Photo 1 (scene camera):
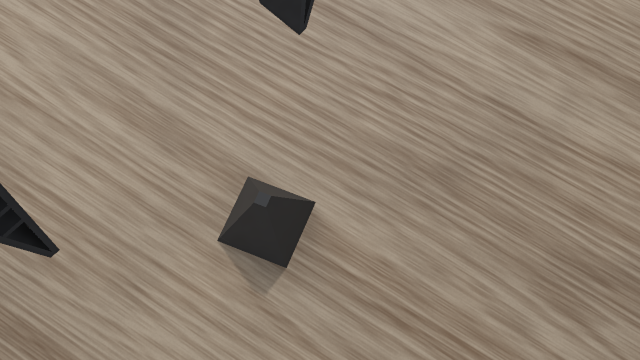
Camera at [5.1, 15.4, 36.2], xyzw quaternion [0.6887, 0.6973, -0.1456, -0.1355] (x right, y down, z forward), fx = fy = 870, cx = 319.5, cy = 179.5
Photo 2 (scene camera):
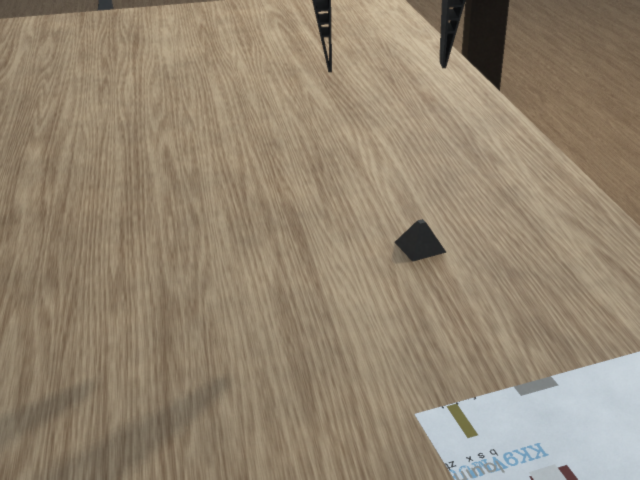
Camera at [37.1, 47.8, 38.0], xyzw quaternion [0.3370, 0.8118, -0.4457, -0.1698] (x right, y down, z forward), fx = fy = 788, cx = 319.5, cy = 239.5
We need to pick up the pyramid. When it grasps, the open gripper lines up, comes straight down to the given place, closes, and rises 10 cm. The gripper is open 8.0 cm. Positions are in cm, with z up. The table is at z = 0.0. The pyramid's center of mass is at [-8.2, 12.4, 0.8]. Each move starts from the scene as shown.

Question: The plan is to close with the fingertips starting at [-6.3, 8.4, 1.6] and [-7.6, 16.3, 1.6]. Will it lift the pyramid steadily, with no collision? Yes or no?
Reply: No

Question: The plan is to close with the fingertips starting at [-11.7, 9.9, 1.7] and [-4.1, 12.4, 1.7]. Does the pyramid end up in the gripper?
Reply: No.
